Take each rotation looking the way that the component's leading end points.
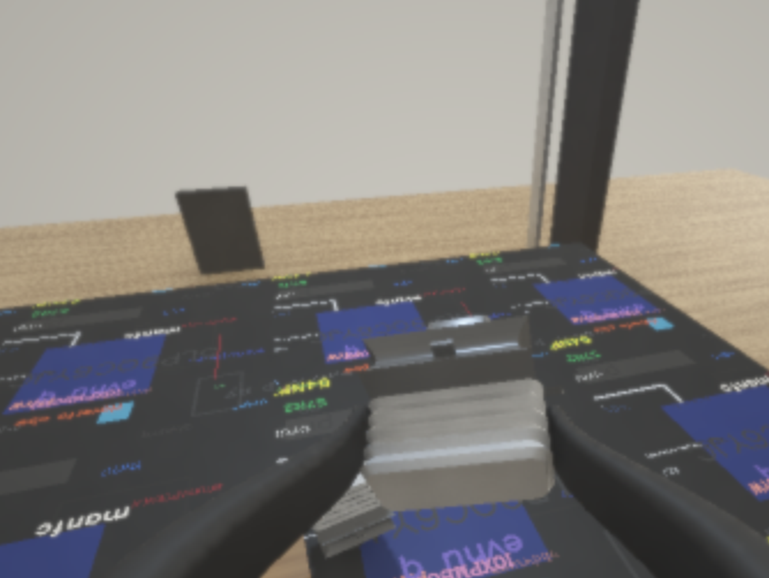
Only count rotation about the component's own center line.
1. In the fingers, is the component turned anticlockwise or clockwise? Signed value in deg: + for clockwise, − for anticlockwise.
-11

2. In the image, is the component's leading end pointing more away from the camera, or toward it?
Away
